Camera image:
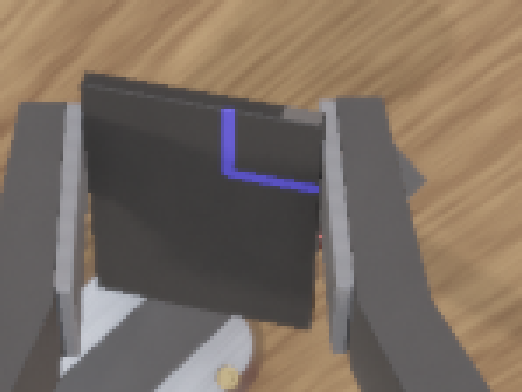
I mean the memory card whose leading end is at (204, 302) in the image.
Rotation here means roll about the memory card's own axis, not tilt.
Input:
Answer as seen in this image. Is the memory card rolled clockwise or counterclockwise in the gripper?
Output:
clockwise
